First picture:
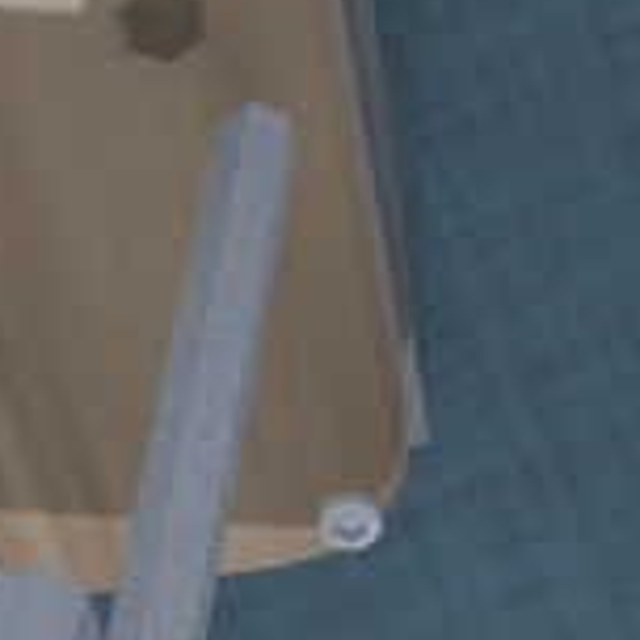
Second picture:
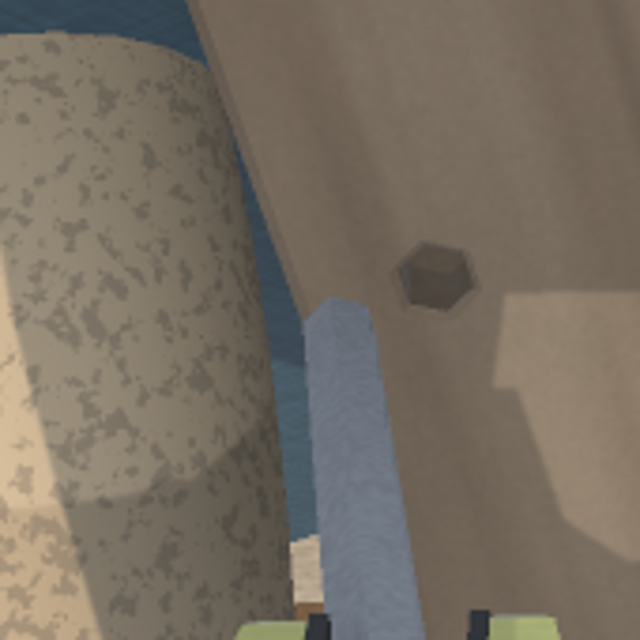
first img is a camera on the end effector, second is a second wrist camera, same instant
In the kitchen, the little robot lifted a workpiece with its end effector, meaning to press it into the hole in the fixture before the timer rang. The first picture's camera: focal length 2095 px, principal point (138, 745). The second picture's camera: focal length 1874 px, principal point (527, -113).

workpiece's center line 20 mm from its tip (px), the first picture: (210, 368)
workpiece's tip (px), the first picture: (257, 131)
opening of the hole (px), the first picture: (161, 29)
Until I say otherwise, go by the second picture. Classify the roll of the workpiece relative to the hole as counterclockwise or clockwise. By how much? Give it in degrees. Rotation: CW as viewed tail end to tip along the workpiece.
3 degrees clockwise
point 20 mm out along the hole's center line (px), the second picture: (426, 440)
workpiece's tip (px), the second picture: (339, 329)
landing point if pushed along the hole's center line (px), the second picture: (349, 267)
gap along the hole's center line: 9 mm
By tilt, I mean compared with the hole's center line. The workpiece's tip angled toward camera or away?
away
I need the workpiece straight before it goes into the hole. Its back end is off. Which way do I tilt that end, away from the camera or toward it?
Away from the camera.
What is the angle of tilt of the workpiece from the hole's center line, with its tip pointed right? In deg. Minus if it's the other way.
-7
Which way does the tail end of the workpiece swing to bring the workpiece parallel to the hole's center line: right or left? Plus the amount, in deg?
7 degrees left
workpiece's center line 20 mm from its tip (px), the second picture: (356, 471)
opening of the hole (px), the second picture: (435, 282)
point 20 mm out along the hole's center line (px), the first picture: (152, 222)
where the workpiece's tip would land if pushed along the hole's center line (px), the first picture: (257, 53)
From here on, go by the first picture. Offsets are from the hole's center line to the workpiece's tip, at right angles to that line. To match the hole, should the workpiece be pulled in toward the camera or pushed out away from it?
Pulled in
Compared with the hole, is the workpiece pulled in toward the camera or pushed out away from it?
Pushed out
